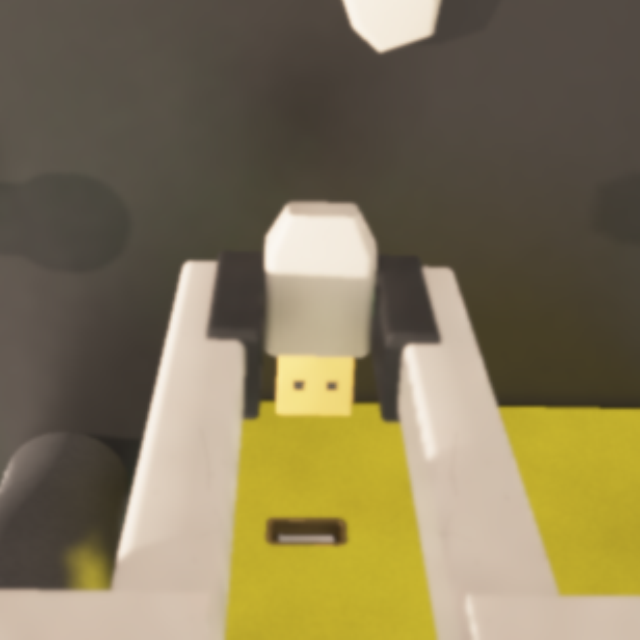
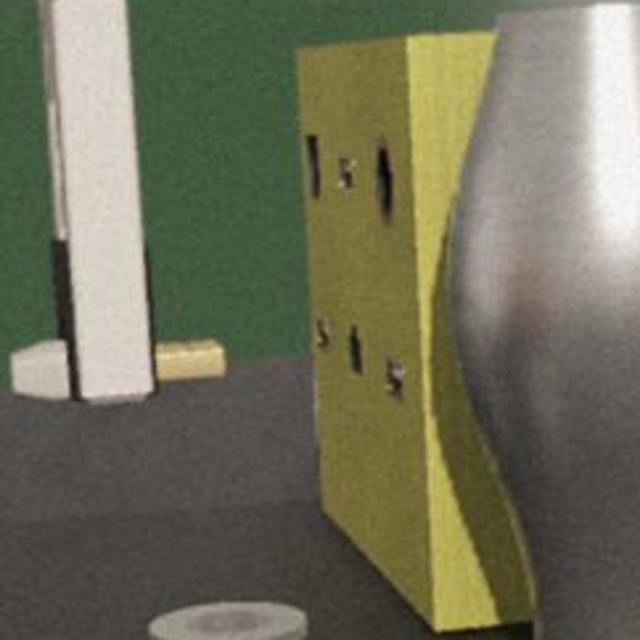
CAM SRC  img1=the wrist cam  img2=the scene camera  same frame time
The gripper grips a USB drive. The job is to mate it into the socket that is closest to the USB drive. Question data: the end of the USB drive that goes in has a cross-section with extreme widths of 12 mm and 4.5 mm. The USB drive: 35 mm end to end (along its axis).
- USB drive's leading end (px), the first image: (313, 407)
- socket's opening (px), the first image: (306, 531)
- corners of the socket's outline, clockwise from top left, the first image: (271, 520), (341, 521), (342, 542), (270, 541)
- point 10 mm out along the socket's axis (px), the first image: (308, 485)
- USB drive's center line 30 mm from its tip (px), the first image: (321, 241)
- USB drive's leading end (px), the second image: (219, 357)
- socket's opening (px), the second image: (394, 379)
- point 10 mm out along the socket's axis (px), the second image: (338, 384)
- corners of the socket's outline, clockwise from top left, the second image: (386, 360), (401, 369), (403, 399), (387, 389)
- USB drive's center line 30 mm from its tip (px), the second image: (44, 371)
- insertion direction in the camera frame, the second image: [0.98, -0.08, 0.18]
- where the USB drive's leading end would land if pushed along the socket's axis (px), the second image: (392, 344)
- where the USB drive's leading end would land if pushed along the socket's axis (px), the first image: (306, 556)
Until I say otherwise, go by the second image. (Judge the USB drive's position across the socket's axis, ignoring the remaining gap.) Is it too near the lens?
Yes
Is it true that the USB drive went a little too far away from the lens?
No
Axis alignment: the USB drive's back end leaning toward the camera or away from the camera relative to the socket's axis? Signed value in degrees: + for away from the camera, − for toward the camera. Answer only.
-0.1
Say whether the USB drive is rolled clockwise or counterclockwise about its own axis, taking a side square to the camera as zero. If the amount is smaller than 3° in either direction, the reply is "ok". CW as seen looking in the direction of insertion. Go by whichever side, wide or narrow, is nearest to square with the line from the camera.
clockwise
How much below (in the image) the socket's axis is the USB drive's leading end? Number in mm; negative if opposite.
-6
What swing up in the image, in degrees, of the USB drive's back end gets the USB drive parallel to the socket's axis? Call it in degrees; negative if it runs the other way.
0.0
